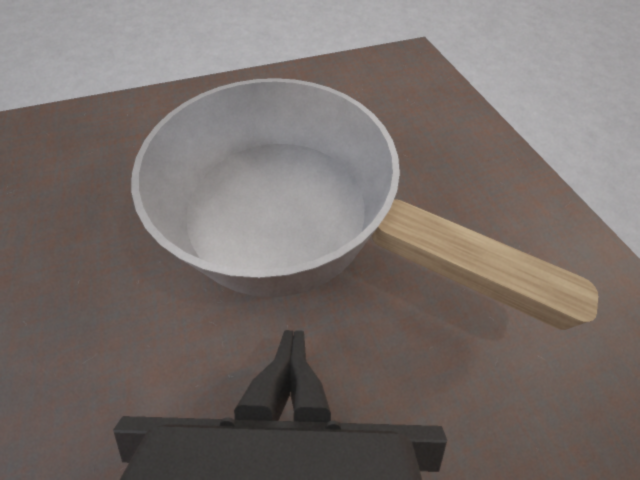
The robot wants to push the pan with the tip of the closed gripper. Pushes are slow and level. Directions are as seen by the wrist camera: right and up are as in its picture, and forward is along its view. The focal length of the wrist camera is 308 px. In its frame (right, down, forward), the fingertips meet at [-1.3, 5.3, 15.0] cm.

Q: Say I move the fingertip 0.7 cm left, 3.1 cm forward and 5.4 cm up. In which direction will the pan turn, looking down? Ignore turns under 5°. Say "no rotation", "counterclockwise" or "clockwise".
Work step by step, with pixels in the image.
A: The push goes from [293, 348] to [286, 238].
In the image, it goes mostly up.
The center of mass is at [283, 197].
The push's line passes through the center of mass.
Pushing up, through the center of mass, slides it with almost no turn.
Answer: no rotation
